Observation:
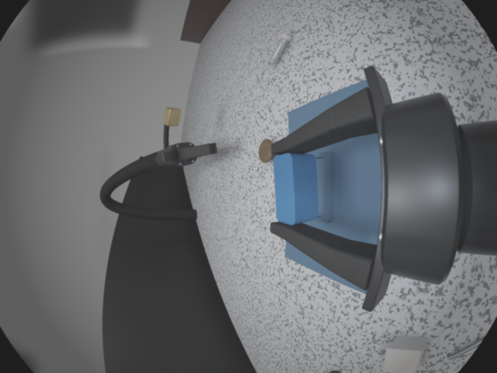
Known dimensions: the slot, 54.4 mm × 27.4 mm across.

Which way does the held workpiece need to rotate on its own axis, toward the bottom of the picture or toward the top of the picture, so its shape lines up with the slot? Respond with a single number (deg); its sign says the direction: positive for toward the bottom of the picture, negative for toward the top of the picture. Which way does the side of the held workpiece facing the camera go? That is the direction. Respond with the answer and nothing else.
1
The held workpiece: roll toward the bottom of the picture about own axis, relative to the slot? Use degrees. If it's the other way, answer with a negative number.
-1
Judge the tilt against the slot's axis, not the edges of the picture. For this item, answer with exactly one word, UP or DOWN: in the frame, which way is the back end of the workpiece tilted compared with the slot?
DOWN
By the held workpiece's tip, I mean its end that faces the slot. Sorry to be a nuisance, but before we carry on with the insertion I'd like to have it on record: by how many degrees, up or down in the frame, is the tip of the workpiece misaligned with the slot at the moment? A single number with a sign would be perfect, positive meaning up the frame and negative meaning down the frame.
+5°
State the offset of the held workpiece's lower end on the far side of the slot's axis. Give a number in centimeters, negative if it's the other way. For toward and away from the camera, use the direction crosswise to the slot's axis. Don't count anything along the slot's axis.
-1.23
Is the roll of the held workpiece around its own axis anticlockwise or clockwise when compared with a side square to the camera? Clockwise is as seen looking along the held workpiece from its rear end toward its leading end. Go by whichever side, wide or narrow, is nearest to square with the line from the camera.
Clockwise
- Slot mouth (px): [314, 186]
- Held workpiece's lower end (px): [307, 187]
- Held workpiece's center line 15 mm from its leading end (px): [293, 188]
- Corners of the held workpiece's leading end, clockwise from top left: [296, 157], [315, 153], [318, 220], [299, 216]
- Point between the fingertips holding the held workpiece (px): [281, 188]
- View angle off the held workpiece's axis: 46°
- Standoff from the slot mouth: 2.22 cm
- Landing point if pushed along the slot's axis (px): [324, 187]
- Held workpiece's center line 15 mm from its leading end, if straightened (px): [293, 186]
